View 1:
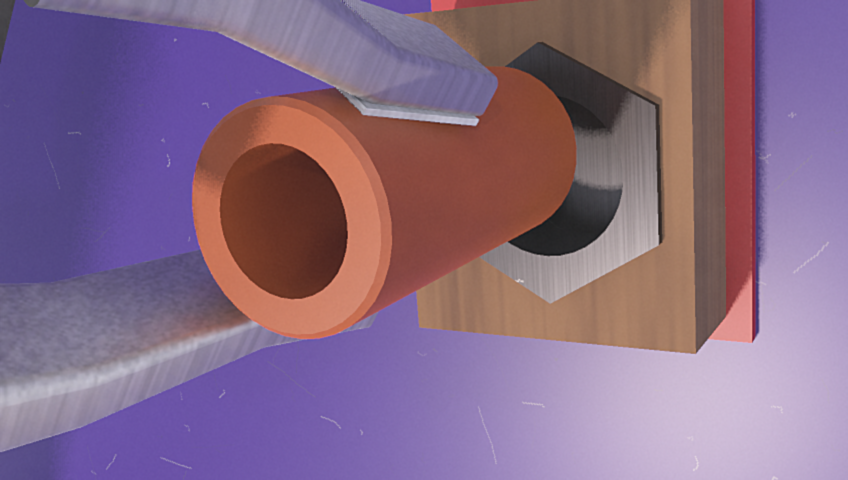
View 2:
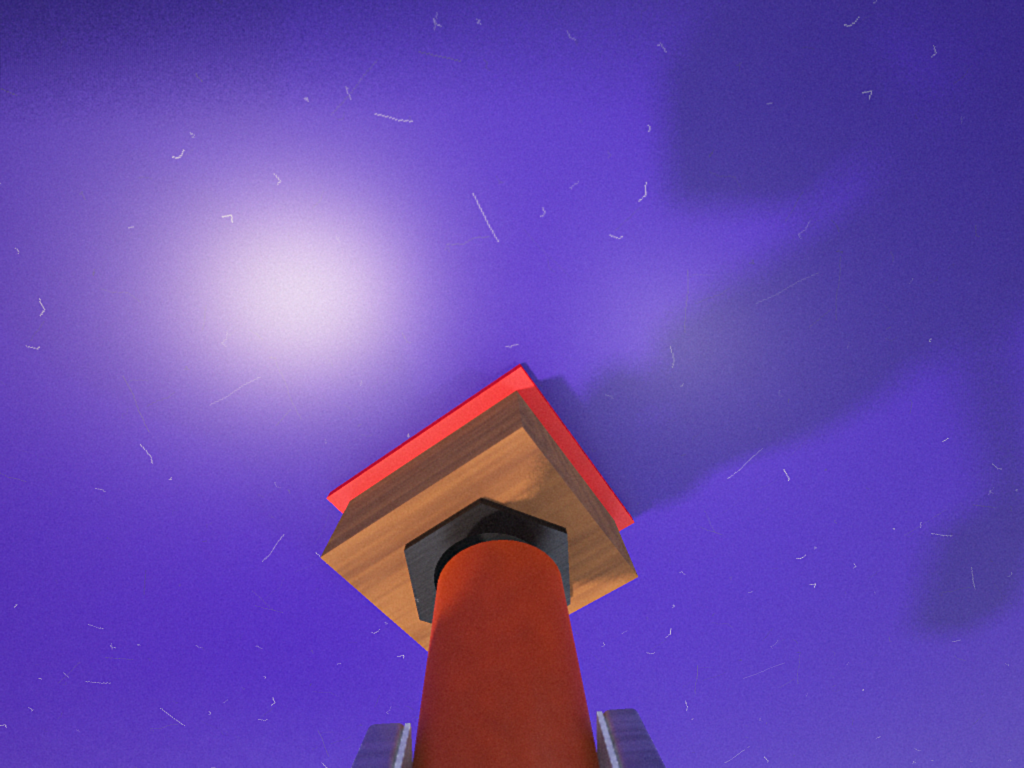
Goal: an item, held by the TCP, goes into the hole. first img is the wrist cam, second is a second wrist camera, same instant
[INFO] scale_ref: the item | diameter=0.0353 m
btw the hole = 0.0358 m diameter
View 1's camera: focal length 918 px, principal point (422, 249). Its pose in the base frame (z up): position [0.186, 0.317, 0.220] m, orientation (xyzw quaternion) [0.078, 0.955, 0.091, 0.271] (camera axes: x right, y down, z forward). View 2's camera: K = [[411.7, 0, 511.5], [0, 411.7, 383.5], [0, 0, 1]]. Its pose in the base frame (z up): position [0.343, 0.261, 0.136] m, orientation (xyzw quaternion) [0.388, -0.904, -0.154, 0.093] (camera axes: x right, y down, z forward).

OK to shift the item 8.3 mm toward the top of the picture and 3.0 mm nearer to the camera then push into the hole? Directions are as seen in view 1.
No. That move goes the wrong way. Shift the item 8.3 mm toward the bottom of the picture and 3.0 mm nearer to the camera. Then push it straight in.
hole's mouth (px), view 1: (543, 176)
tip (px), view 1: (496, 151)
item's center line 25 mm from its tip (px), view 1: (440, 170)
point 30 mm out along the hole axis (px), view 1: (482, 200)
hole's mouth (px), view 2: (490, 578)
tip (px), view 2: (500, 589)
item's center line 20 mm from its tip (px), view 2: (502, 659)
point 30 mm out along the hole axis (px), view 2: (490, 674)
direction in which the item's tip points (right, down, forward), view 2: [-0.05, -0.37, 0.93]
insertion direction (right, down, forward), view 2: [-0.05, -0.35, 0.94]
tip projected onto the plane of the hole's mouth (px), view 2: (499, 557)
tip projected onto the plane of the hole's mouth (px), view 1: (520, 144)
